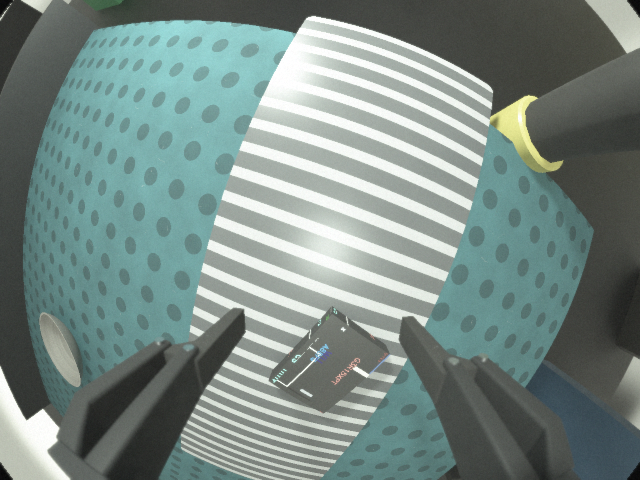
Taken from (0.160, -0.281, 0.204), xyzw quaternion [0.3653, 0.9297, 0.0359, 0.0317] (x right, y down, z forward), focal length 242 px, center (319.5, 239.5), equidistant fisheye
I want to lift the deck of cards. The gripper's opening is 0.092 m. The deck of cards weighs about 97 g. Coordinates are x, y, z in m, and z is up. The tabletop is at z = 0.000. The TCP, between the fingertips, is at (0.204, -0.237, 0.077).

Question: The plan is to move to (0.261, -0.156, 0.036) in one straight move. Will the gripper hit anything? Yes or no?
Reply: No

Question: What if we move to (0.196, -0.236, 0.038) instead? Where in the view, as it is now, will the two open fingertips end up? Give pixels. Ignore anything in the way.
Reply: (271, 294) and (395, 300)

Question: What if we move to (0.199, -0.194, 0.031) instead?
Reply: (307, 332) and (419, 333)

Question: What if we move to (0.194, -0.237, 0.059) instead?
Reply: (264, 300) and (404, 306)

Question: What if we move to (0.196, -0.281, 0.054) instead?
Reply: (220, 252) and (358, 260)

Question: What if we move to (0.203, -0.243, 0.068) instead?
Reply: (244, 307) and (393, 315)

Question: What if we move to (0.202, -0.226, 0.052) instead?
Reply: (270, 316) and (403, 321)

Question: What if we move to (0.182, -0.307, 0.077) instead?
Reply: (192, 209) and (351, 214)

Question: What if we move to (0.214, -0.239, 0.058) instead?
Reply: (243, 316) and (380, 324)
